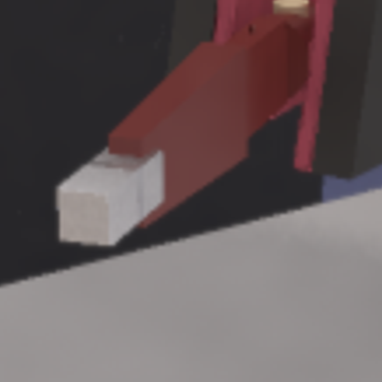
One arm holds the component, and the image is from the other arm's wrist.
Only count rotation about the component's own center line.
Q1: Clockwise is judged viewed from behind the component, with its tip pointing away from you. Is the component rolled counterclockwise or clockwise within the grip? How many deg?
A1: clockwise, 6.1°
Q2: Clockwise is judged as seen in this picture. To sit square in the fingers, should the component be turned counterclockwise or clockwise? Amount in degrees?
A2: clockwise, 6.1°
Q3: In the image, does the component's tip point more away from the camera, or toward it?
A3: toward
